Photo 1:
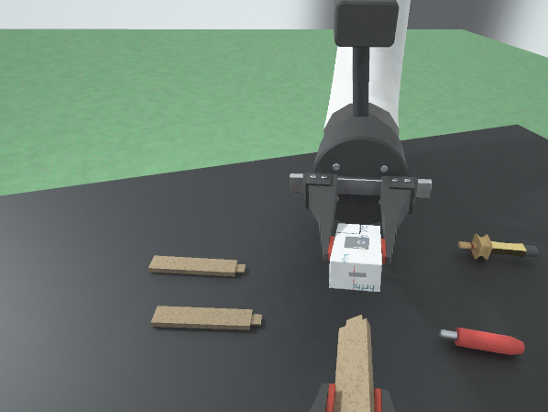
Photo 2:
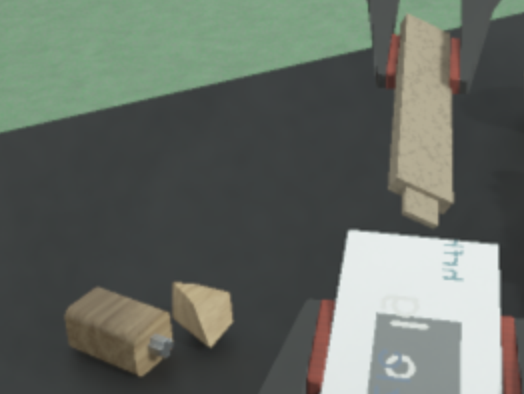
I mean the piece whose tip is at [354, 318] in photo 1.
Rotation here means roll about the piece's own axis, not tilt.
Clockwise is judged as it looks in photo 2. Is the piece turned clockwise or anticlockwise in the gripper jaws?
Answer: Clockwise
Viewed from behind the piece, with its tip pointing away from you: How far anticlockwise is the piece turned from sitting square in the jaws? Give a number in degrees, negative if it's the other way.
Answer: +27
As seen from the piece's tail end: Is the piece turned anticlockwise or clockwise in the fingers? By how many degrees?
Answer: Anticlockwise, 27°
